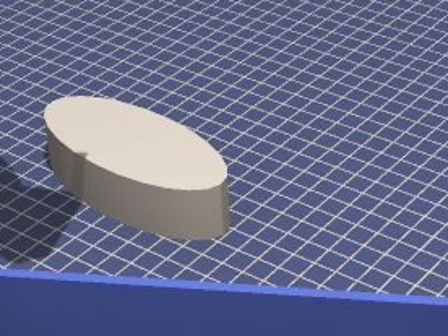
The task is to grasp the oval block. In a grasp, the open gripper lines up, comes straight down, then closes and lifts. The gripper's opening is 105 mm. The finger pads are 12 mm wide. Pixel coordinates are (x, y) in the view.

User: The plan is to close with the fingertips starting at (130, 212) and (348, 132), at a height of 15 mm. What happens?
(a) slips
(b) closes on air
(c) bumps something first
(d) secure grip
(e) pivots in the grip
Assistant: a
